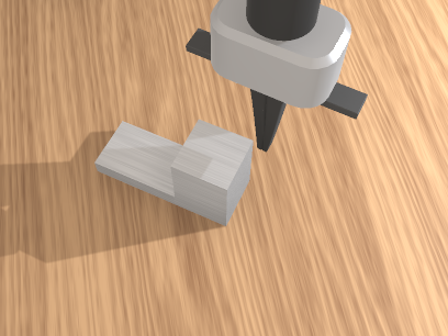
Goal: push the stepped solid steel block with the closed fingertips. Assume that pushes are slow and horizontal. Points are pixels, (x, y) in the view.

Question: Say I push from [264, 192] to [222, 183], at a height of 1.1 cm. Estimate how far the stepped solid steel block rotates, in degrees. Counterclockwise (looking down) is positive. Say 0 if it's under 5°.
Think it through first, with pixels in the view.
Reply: In the view, it goes mostly left.
The center of mass is at [194, 170]. Projected to the push's height, it's at [195, 178].
The push's line passes through the center of mass.
Pushing left, through the center of mass, slides it with almost no turn.
Answer: 0
